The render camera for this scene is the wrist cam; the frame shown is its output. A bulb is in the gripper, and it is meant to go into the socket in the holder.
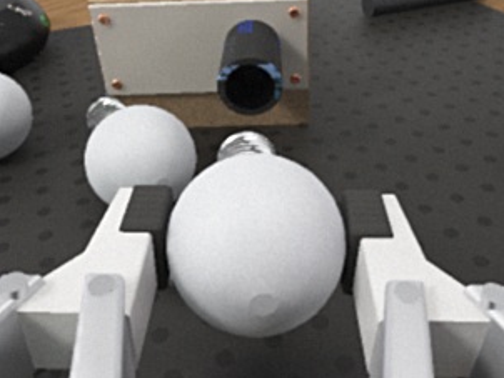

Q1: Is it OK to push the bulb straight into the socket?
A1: No. Tilt the bulb's back end 5° to the left and 7° away from the viewer, pivoting on its leading end. Shift the bulb 0.8 mm toward the viewer. Then guide it straight in.
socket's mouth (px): (249, 87)
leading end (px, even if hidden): (246, 157)
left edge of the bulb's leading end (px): (219, 157)
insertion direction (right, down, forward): [0.01, -0.50, 0.86]
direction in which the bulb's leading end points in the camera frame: [-0.08, -0.40, 0.91]
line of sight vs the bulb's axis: 28°
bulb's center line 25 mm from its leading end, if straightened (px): (243, 215)
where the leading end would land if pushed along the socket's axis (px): (251, 89)
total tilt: 8°
